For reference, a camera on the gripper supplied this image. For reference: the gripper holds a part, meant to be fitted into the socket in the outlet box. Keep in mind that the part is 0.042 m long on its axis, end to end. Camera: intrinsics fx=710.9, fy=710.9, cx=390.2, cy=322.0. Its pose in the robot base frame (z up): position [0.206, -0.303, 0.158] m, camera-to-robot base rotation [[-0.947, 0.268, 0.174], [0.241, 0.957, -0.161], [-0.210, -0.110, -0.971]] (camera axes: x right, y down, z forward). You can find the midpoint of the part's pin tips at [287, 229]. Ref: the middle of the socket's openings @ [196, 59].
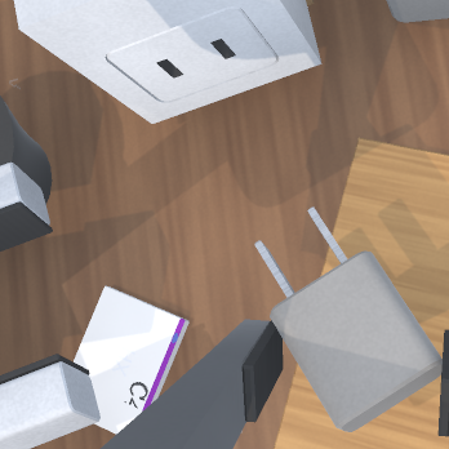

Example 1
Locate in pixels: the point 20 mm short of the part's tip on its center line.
[336, 307]
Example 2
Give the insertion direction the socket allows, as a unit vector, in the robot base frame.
[0.00, -1.00, 0.00]
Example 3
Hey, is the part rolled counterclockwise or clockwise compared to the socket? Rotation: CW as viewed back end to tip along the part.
clockwise
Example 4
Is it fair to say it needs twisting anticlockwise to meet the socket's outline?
Yes
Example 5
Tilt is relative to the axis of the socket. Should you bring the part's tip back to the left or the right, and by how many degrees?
The right, 17°
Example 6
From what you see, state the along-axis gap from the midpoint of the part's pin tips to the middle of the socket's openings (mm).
42
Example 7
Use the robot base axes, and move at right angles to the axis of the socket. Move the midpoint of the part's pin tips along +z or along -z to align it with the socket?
+z
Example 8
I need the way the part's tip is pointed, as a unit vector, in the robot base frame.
[0.32, -0.95, -0.03]
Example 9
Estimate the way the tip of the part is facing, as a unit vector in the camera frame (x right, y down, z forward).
[-0.53, -0.81, 0.24]
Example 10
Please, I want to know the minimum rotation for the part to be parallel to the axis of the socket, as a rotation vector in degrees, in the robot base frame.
[-2, 0, -19]
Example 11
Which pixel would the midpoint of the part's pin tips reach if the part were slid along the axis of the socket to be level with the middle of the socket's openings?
[245, 49]
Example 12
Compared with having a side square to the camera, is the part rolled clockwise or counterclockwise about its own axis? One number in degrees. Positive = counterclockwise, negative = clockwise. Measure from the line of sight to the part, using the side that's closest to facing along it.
1
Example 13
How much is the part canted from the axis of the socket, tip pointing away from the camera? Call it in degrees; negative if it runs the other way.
8
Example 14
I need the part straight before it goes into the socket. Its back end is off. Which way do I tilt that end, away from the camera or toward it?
Away from the camera.
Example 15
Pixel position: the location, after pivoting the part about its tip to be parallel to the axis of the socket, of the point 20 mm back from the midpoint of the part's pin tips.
[308, 322]
